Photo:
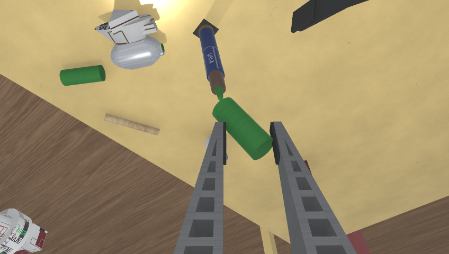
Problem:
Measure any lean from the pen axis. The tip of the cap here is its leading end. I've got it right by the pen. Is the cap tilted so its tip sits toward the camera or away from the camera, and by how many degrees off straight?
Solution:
Tip toward the camera, 15.3°

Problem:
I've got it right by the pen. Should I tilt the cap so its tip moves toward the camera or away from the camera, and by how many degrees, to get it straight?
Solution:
Tip away from the camera, 15.3°

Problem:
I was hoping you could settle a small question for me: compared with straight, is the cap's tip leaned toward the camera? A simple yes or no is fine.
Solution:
Yes

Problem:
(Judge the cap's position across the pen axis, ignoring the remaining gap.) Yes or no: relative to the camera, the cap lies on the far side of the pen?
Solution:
No

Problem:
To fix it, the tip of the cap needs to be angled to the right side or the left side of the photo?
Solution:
It needs to be angled to the right side.
